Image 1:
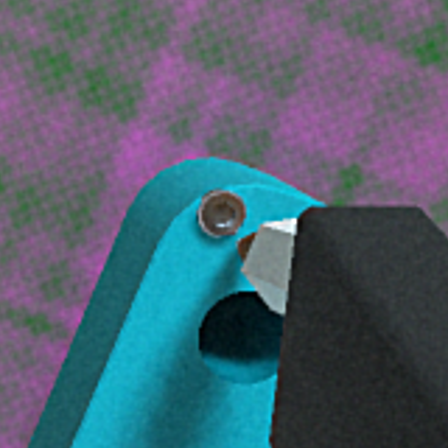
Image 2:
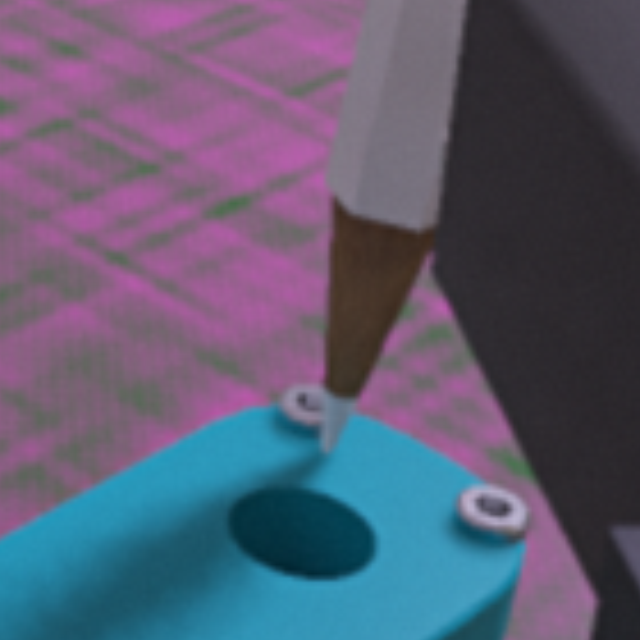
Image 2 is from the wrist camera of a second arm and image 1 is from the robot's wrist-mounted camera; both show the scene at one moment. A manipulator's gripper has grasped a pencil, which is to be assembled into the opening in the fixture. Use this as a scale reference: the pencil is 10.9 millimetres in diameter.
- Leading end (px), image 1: [239, 243]
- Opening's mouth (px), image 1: [246, 338]
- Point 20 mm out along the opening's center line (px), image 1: [280, 375]
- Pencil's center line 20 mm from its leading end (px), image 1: [280, 259]
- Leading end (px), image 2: [327, 449]
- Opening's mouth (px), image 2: [302, 532]
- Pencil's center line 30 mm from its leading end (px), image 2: [406, 135]
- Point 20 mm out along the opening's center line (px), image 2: [341, 323]
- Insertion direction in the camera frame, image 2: [-0.05, 0.89, 0.45]
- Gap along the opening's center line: 0 mm
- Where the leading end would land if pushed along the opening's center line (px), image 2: [326, 451]
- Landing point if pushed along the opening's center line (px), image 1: [239, 243]
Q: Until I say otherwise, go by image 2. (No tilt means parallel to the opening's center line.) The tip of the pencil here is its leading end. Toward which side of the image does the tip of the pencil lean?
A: Left
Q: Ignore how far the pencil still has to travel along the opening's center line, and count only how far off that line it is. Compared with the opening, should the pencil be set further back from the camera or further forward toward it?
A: Further forward
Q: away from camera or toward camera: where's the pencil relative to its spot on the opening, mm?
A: away from camera, 12 mm
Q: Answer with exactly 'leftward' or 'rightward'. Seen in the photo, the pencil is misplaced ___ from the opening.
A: rightward
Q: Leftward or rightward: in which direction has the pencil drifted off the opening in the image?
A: Rightward
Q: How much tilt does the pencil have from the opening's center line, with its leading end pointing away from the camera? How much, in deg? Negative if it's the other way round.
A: -3
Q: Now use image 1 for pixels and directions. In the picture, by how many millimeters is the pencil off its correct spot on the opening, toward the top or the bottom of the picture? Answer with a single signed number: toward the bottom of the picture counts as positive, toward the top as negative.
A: -12 mm
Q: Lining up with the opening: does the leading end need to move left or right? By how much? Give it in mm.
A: Right, 1 mm
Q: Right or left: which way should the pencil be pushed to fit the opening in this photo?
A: It should be pushed to the right.
